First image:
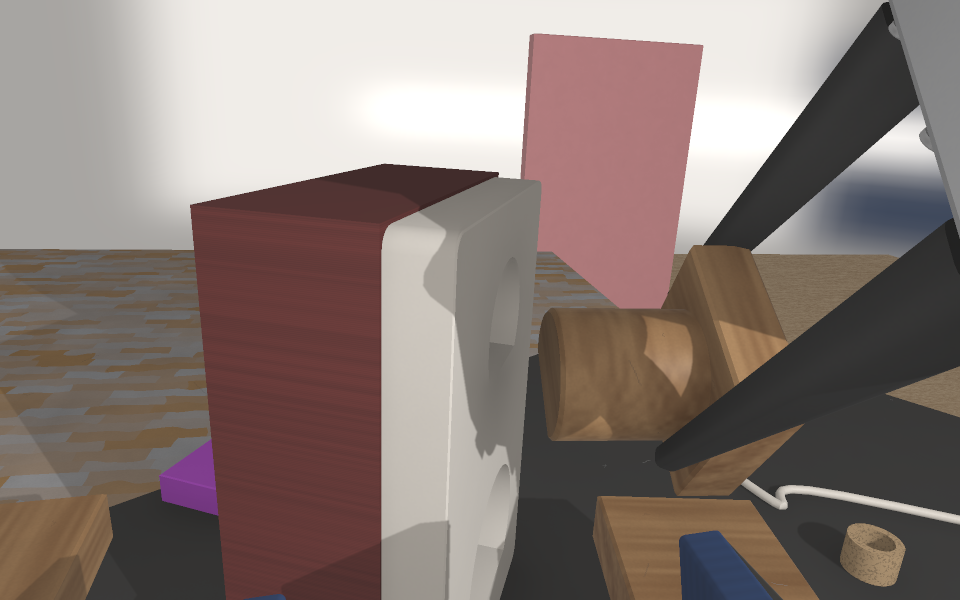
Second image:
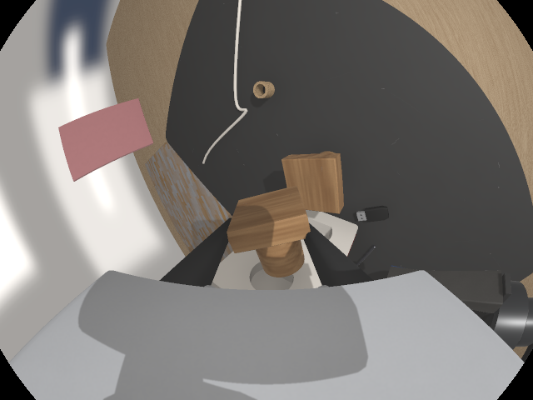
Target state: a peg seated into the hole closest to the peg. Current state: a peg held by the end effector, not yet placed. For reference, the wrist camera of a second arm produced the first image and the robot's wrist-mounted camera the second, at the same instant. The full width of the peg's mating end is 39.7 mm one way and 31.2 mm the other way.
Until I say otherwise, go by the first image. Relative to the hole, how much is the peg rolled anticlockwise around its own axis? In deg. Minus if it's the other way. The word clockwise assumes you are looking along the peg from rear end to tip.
35
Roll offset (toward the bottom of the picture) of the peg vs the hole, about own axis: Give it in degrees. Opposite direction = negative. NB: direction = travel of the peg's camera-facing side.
35
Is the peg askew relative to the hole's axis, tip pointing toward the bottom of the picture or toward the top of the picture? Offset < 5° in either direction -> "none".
down
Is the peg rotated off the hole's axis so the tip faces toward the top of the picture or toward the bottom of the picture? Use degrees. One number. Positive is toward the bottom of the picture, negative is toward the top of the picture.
8
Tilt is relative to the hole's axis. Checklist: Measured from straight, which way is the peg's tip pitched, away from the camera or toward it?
The tip is pitched 17° toward the camera.
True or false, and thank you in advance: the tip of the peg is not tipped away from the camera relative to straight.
True
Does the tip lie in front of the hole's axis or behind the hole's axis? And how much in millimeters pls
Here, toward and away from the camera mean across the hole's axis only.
1.0 mm in front
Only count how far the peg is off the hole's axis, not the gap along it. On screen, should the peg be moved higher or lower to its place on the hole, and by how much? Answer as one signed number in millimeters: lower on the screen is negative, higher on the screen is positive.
+12.5 mm
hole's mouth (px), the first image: (505, 326)
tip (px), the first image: (547, 373)
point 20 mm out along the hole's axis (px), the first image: (570, 334)
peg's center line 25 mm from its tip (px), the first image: (628, 373)
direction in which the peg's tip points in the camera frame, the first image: [-1.00, -0.01, -0.08]
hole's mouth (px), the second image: (271, 276)
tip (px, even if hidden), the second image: (283, 262)
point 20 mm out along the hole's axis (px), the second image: (272, 264)
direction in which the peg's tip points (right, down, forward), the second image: [0.27, 0.88, 0.38]
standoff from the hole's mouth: 14.9 mm
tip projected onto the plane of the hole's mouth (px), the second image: (282, 271)
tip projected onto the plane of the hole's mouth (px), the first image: (499, 366)
